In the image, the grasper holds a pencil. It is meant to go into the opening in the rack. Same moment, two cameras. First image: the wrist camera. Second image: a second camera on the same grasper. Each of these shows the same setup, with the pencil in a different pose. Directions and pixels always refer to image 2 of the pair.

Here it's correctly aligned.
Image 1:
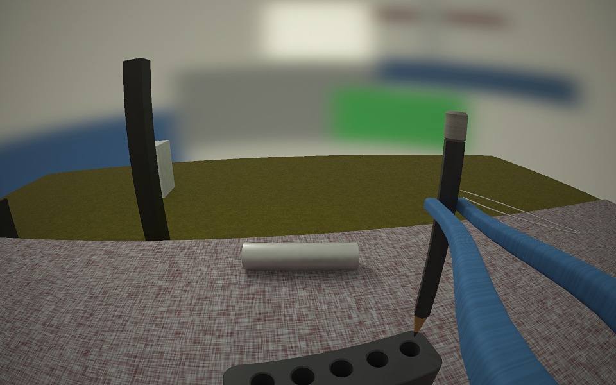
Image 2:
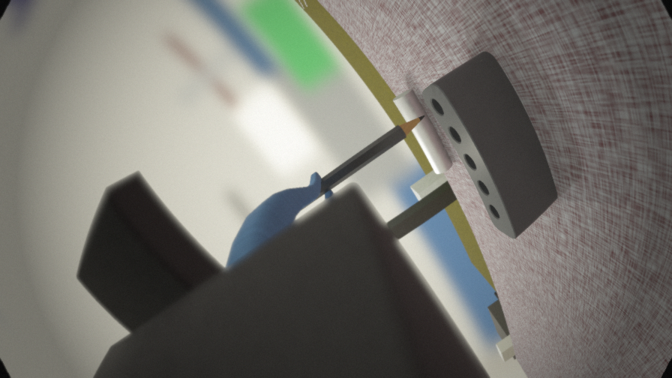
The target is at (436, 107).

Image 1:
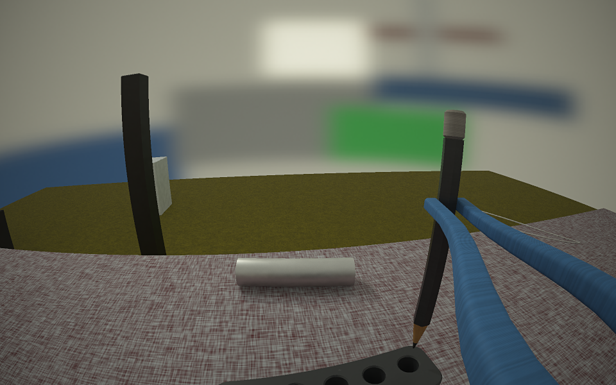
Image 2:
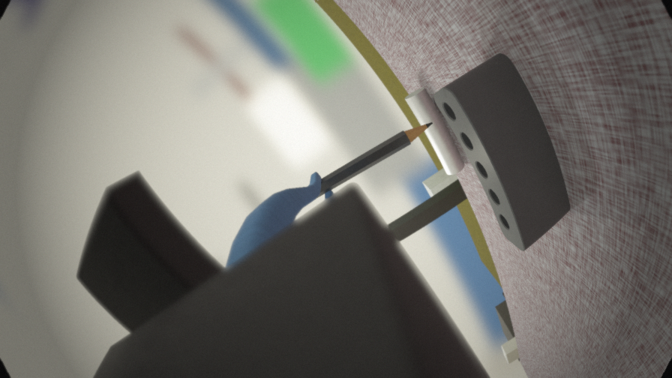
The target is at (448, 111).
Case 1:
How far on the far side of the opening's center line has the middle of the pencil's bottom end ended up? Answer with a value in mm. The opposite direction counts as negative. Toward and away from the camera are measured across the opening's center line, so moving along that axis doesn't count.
0.0
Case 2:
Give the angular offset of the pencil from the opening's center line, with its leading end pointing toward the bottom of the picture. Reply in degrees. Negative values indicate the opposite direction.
4
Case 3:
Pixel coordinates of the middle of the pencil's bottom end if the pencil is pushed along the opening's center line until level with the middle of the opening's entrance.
(448, 111)

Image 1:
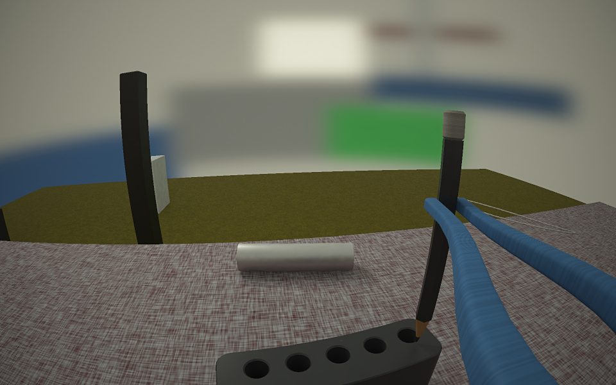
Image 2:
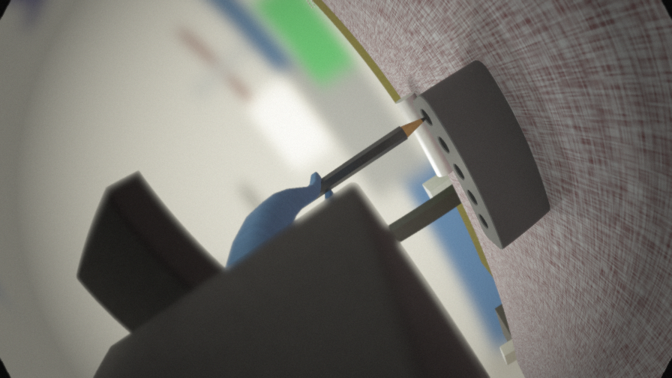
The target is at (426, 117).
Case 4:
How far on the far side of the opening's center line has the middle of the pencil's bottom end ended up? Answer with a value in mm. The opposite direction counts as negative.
-7.7
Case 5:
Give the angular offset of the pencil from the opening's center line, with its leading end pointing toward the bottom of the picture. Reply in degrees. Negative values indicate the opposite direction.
0
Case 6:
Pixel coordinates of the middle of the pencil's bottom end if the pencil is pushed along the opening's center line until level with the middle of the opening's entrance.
(428, 115)

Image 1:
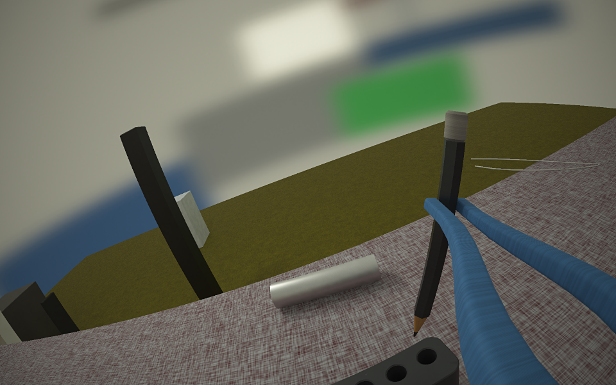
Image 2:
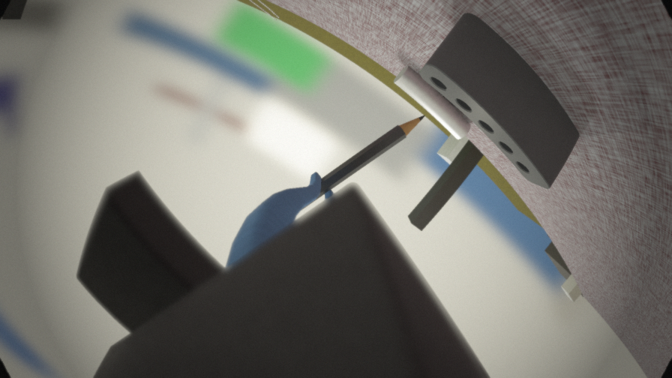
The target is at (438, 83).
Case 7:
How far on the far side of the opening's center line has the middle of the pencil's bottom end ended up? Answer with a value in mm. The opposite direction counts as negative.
2.4
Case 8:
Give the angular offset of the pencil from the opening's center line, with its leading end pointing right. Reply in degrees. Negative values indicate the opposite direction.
17
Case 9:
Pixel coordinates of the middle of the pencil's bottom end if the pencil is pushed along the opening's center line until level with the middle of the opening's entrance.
(443, 89)

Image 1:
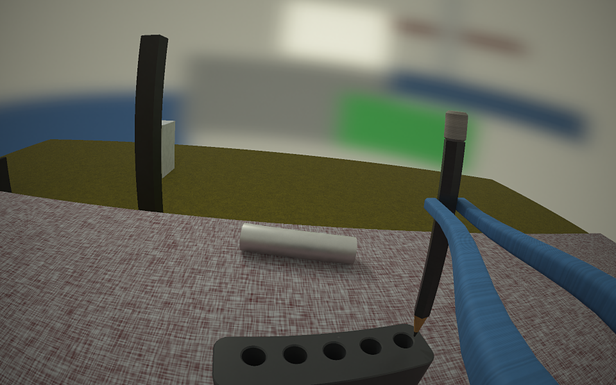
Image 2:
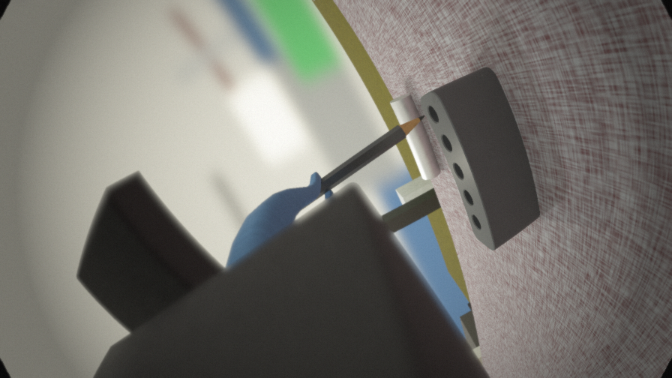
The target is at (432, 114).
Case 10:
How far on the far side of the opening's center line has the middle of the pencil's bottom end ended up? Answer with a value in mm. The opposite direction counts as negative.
-4.7
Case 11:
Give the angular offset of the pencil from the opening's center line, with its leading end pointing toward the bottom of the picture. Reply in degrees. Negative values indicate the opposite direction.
-7
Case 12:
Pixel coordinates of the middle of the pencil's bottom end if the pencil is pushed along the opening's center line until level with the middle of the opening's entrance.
(434, 111)
